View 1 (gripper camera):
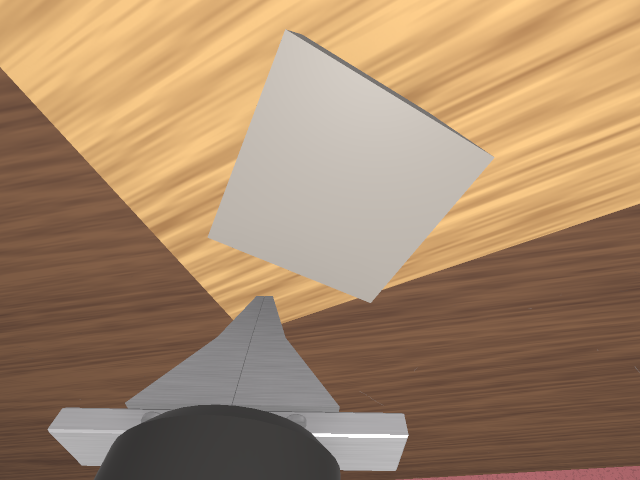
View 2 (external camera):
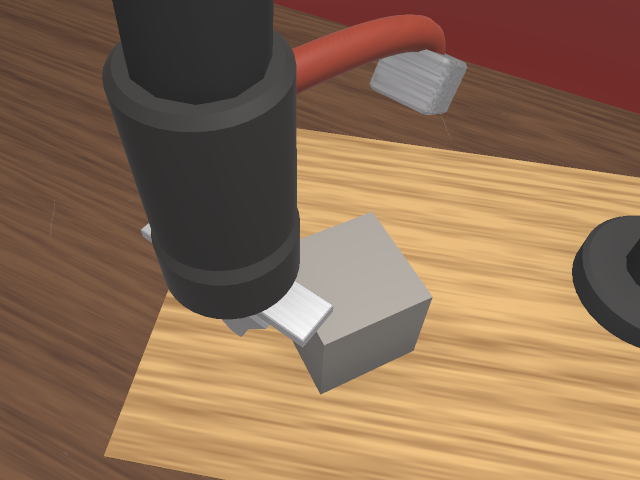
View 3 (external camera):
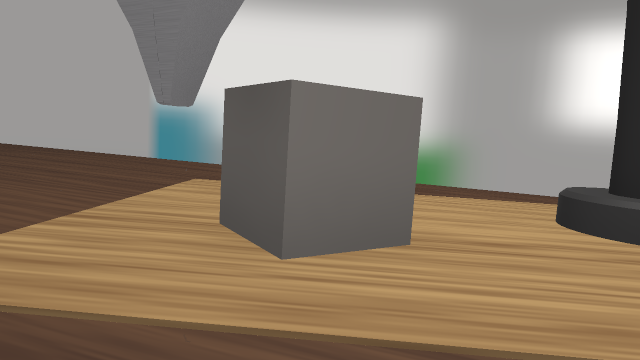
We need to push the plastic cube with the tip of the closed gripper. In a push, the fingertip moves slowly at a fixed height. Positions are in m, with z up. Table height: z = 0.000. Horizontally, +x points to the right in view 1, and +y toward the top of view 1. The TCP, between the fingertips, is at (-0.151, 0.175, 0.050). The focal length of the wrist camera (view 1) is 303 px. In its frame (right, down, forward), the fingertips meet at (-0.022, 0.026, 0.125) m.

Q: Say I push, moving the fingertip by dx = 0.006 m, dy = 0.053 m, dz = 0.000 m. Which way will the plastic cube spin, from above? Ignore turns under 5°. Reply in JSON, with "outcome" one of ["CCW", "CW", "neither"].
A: {"outcome": "CW"}

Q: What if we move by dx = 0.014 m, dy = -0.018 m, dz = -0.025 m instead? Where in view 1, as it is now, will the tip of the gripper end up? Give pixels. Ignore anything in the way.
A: (304, 294)

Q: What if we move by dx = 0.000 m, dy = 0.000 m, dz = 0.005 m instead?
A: (263, 313)

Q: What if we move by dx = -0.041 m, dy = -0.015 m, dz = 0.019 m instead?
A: (158, 366)

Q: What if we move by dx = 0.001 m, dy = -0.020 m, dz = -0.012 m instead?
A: (277, 315)

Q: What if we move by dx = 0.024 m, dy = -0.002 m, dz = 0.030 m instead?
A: (324, 374)

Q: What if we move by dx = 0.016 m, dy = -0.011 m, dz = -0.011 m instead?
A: (306, 303)

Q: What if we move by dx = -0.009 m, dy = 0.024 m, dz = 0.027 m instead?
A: (213, 309)

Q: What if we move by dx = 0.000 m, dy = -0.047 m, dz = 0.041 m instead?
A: (261, 468)
